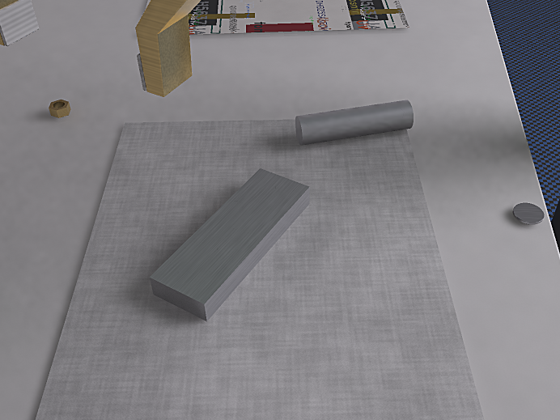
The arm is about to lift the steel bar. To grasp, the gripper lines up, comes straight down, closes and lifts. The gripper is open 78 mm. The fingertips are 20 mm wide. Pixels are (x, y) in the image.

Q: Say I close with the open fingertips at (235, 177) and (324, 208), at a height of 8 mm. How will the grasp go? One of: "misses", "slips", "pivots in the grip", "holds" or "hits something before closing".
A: pivots in the grip
